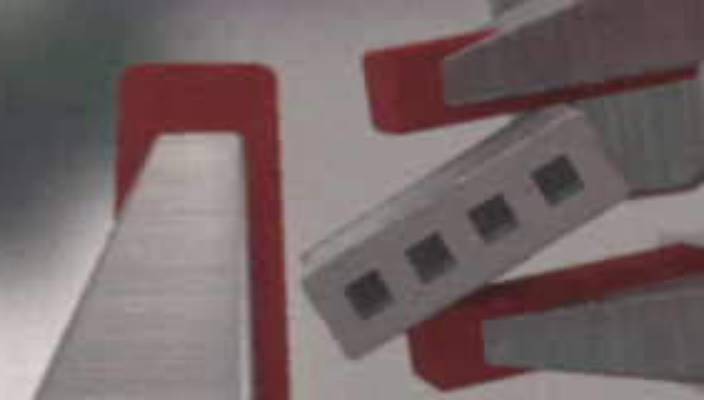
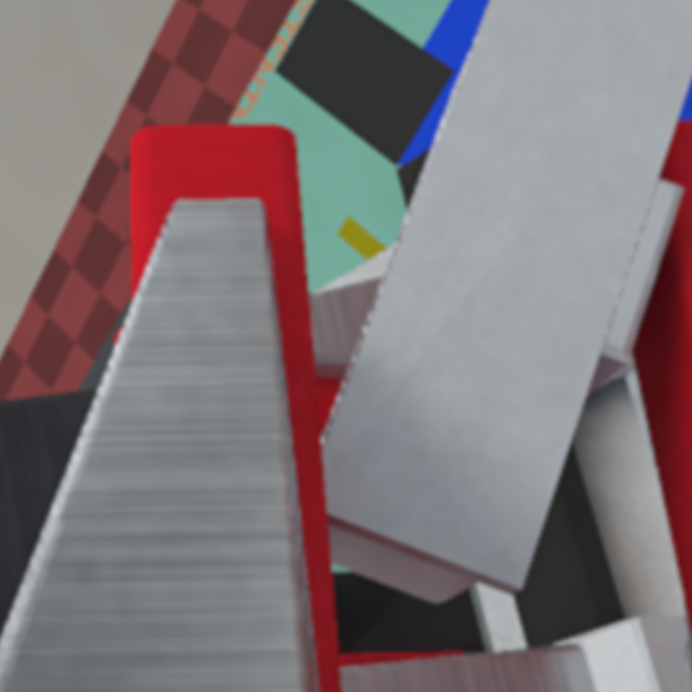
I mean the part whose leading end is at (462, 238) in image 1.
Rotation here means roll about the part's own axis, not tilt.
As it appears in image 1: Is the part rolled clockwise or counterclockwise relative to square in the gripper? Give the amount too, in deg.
counterclockwise, 23 deg
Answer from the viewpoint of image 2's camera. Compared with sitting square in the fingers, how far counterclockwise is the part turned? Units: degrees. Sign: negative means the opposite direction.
-23
